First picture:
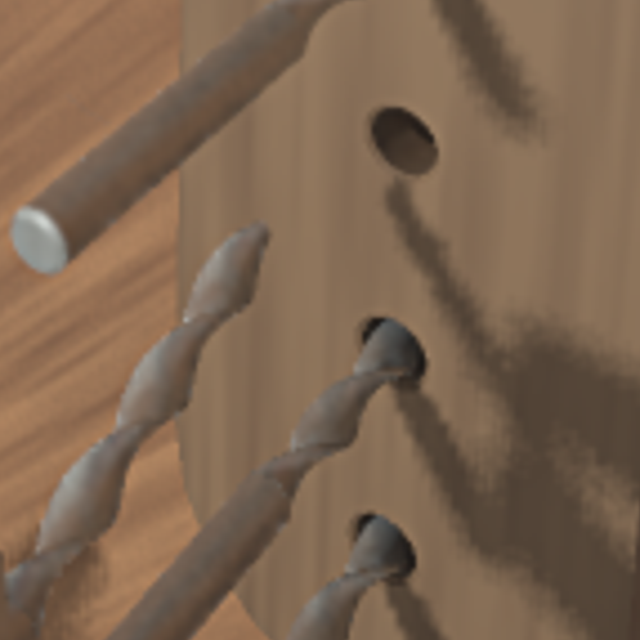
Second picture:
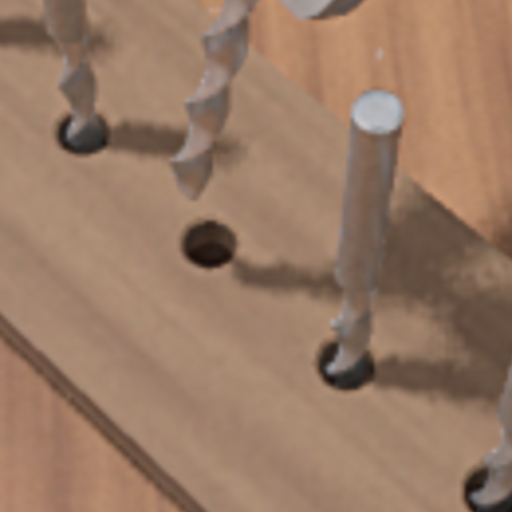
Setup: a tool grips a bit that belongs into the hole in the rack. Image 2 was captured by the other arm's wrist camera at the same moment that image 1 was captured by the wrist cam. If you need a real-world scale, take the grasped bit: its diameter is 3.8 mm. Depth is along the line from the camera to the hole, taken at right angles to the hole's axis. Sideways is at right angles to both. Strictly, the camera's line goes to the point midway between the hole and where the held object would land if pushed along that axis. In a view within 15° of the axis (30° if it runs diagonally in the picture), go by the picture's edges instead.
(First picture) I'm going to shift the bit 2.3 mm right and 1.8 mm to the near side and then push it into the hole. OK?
Not yet. Swing the bit's back end 9.2 degrees left and 2.2 degrees to the near side, pivoting on its leading end. Then make that move, and slide it straight in.
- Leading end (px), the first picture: (256, 239)
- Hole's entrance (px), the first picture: (401, 144)
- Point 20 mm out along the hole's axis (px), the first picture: (254, 295)
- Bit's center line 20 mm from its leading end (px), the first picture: (113, 461)
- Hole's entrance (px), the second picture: (210, 242)
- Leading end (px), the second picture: (186, 183)
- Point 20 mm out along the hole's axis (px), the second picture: (206, 130)
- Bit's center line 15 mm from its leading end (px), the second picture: (211, 89)
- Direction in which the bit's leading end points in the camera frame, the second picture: [-0.20, 0.51, 0.84]
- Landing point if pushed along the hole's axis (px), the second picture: (190, 263)
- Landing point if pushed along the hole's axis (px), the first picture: (365, 131)
